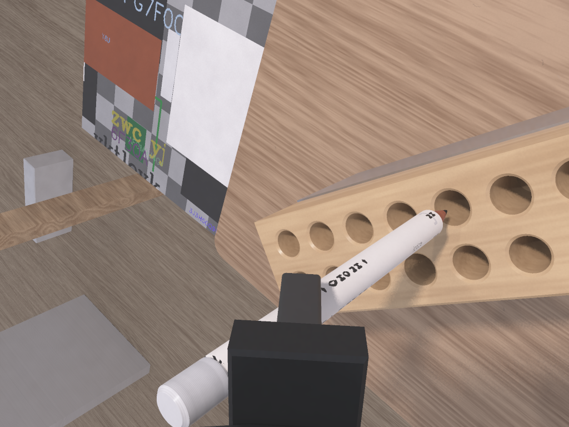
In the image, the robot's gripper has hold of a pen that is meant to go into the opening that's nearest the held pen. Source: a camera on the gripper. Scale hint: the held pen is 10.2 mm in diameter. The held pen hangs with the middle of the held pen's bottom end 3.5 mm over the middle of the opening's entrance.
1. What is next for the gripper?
It's lined up and straight, so slide it straight in.

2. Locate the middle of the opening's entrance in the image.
(450, 209)

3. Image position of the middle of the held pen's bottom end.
(446, 211)

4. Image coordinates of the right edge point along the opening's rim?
(468, 213)

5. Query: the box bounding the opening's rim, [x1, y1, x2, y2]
[433, 191, 469, 226]

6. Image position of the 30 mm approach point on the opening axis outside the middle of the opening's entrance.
(415, 233)

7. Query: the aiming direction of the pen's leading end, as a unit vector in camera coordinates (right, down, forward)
[0.64, -0.30, 0.71]

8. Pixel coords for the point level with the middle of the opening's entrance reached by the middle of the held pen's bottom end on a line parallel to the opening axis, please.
(449, 208)

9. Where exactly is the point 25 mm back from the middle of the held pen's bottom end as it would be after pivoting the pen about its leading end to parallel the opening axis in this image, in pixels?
(416, 231)

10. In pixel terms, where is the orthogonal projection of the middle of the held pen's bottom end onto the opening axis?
(446, 211)

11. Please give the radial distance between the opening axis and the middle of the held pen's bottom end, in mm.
0.4
